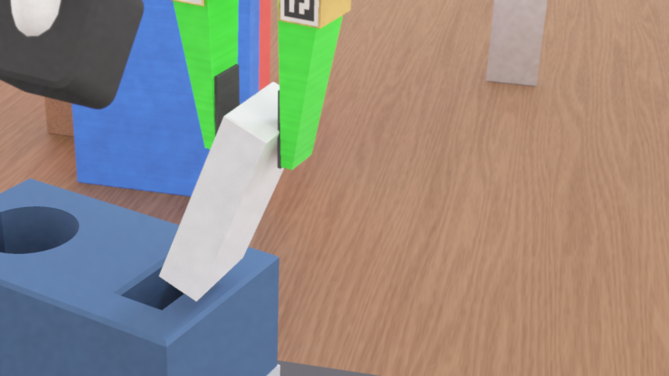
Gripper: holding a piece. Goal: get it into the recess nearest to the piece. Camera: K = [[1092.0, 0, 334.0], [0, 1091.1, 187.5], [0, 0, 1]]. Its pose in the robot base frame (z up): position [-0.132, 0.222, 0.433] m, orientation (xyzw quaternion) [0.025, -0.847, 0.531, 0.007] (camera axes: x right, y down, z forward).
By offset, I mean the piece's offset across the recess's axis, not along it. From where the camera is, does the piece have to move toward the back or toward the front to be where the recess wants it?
back
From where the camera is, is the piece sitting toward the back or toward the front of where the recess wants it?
front
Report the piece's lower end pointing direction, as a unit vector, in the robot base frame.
[0.34, -0.15, -0.93]
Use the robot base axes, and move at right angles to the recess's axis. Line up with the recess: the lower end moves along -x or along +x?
+x
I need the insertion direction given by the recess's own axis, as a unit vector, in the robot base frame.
[0.00, 0.00, -1.00]
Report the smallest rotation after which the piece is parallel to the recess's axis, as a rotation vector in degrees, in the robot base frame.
[9, 20, 0]
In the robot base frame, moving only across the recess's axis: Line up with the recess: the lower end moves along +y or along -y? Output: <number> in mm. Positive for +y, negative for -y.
-12.4
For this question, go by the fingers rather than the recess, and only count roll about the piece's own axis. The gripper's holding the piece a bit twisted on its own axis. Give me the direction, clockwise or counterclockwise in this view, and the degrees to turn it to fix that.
Clockwise, 3°
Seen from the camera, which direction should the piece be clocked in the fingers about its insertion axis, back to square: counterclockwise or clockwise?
clockwise
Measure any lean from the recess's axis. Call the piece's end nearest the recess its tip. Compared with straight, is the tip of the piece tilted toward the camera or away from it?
The tip is tilted 13° away from the camera.
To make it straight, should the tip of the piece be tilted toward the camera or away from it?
The tip should be tilted 13° toward the camera.
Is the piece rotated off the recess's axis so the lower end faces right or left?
Left
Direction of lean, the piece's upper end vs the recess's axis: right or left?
Right
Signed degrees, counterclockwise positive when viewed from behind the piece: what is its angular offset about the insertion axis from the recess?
+5
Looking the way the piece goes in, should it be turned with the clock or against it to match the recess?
With it
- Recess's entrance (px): (170, 277)
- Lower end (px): (201, 267)
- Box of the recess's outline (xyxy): [119, 250, 219, 306]
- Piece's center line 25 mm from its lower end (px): (220, 225)
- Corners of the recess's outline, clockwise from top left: (119, 292), (179, 250), (219, 264), (161, 306)
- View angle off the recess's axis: 59°
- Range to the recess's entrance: 49.6 cm
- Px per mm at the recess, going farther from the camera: 1.1
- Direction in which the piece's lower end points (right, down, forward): [-0.37, 0.75, 0.55]
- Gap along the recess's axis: 13.3 mm
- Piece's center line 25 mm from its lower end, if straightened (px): (200, 216)
